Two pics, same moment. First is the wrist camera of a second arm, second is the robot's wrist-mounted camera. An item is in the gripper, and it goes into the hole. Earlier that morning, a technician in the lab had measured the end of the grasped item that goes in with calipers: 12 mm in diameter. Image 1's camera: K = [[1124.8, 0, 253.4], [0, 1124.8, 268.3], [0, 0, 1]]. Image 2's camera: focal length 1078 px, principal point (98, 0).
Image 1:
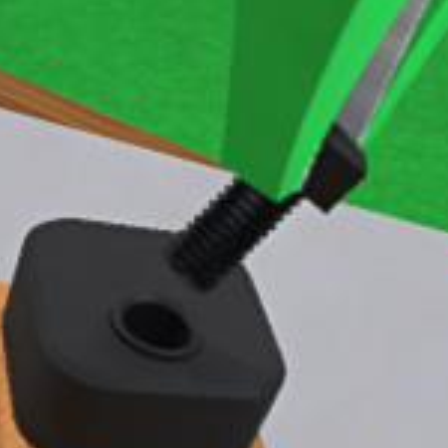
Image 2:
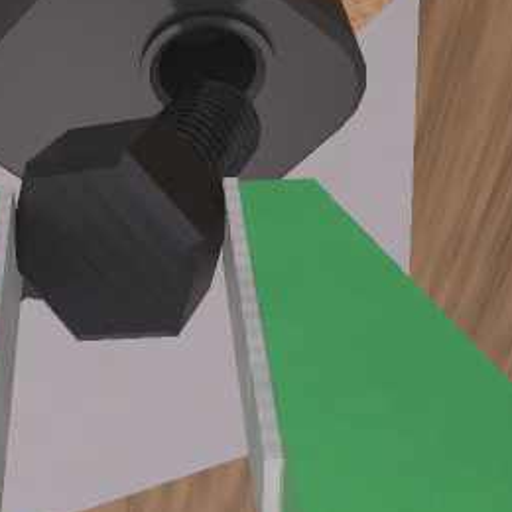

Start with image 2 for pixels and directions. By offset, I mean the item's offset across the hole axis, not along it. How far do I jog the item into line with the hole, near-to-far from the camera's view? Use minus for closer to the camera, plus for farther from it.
+1.1 mm
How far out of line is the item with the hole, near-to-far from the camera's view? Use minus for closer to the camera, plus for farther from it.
-1.1 mm
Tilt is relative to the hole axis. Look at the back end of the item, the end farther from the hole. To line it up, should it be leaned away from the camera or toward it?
Away
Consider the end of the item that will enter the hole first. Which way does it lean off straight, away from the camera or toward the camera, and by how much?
Away from the camera, 19°
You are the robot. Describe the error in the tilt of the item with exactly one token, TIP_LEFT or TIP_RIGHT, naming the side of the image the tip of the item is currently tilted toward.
TIP_RIGHT
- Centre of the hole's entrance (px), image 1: (159, 321)
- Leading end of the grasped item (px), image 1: (185, 270)
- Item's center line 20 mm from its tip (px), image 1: (264, 193)
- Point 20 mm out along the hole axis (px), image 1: (192, 236)
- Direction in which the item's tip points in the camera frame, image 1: [-0.70, 0.67, 0.24]
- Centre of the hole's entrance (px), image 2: (207, 73)
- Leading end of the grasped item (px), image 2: (216, 124)
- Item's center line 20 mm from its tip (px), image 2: (159, 185)
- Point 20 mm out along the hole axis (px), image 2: (221, 167)
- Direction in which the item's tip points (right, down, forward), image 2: [0.40, -0.23, 0.89]
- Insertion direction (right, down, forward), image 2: [0.01, -0.50, 0.87]
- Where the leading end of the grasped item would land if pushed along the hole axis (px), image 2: (207, 67)
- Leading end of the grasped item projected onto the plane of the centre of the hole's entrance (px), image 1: (163, 324)
